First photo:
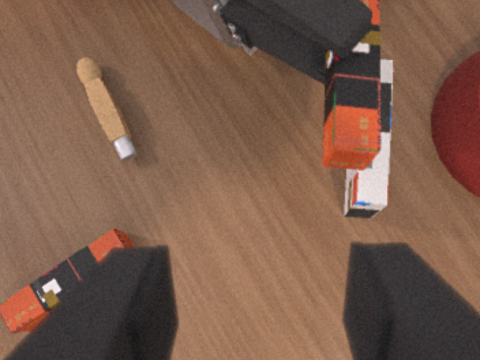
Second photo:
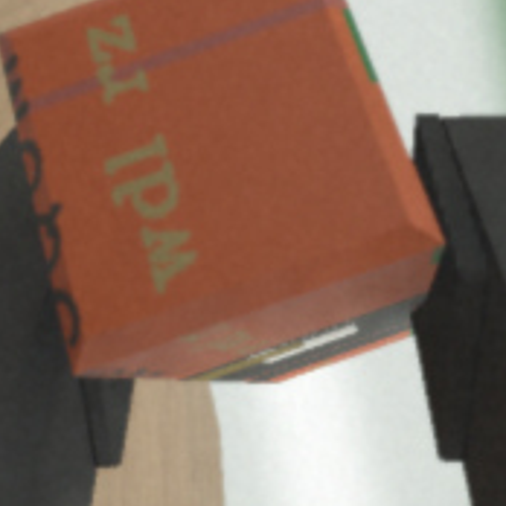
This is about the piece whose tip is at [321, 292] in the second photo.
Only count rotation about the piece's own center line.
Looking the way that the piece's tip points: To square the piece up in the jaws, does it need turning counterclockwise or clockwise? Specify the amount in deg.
17 degrees clockwise
